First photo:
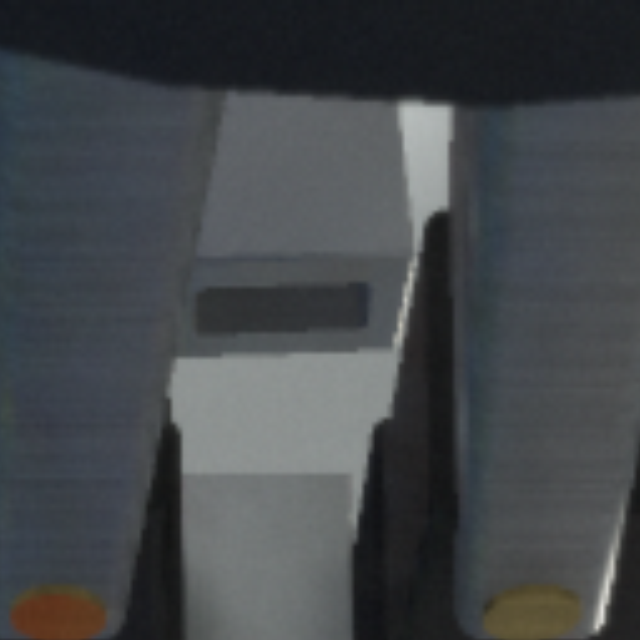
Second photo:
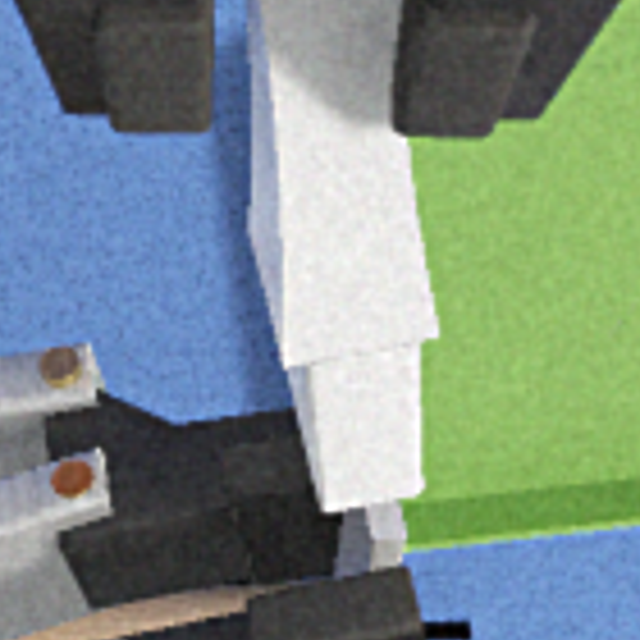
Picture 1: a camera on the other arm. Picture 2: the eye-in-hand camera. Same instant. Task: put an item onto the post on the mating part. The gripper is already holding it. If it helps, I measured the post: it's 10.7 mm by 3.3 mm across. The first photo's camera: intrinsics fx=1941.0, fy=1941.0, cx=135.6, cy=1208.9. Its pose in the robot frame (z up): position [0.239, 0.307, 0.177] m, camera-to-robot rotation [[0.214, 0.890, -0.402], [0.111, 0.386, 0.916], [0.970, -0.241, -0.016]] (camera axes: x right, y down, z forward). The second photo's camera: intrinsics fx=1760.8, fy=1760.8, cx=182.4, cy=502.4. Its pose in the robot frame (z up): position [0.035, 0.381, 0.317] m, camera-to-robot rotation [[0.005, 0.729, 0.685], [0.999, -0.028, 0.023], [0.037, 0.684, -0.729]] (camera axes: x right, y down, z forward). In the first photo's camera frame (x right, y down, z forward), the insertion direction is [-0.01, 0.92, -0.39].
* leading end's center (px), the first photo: [281, 309]
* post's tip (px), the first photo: [264, 492]
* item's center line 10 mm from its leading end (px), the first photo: [270, 182]
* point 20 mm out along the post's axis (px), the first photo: [261, 263]
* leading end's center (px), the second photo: [353, 434]
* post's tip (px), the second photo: [379, 492]
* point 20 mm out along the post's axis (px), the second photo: [401, 363]
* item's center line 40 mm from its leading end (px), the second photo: [325, 89]
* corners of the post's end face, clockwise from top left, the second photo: [352, 449], [385, 445], [407, 537], [372, 540]
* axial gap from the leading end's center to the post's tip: 11.7 mm
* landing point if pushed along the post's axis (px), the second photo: [343, 505]
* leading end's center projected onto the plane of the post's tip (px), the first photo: [284, 448]
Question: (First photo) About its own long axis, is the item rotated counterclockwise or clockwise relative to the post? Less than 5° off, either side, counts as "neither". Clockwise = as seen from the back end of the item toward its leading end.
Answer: neither
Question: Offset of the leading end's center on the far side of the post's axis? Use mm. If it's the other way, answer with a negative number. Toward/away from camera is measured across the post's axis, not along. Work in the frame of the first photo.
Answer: -3.6
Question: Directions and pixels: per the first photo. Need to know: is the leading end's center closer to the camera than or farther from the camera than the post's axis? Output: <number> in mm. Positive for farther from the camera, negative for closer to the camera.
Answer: -3.6
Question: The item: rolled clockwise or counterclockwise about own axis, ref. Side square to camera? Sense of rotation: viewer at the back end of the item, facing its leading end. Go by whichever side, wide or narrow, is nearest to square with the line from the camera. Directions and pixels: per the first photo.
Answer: counterclockwise
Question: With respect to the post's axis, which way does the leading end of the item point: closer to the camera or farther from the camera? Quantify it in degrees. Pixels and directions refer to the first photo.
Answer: farther, 7°
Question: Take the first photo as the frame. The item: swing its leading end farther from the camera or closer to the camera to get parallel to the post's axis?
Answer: closer
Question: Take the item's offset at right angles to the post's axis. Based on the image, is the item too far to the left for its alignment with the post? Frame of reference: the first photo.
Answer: No
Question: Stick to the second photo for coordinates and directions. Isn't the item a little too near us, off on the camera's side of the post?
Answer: Yes
